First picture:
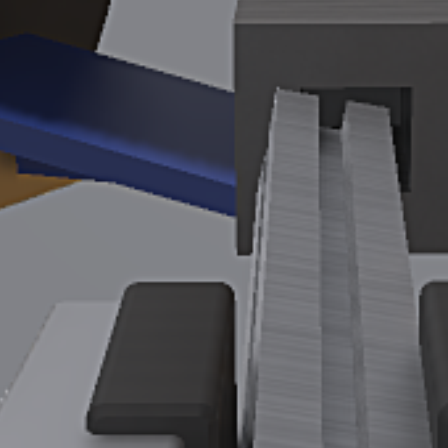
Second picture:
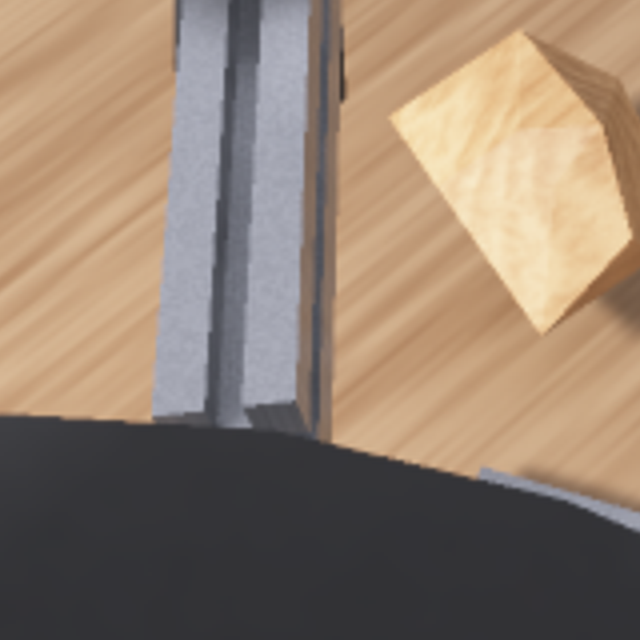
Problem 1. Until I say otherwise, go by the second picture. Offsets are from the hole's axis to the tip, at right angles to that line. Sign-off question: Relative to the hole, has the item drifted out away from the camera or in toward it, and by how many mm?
In toward the camera, 3 mm

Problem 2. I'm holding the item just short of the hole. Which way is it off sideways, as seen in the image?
Left.

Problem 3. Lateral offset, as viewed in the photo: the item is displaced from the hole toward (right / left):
Left

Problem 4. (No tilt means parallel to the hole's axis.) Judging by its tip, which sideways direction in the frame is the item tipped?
Left

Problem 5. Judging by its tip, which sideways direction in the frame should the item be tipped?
Right

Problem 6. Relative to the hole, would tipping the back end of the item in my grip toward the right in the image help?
No
